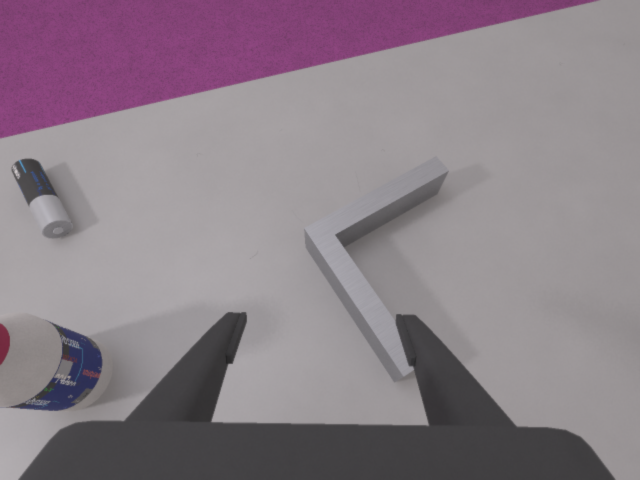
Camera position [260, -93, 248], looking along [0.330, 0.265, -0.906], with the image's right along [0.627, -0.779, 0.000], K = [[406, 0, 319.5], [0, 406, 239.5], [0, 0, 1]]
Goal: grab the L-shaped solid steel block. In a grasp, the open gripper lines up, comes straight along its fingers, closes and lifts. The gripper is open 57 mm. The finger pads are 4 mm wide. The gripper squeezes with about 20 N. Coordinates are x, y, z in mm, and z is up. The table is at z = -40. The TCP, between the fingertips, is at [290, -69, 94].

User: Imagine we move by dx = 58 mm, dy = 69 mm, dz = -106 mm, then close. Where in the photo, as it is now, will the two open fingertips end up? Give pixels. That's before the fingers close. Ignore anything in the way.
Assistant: [255, 231] and [335, 232]

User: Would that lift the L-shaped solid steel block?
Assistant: No.

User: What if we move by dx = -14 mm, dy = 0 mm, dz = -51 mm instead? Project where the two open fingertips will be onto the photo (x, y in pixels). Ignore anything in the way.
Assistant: [244, 364] and [361, 365]

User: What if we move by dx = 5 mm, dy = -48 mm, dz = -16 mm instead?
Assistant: [352, 392] and [497, 394]
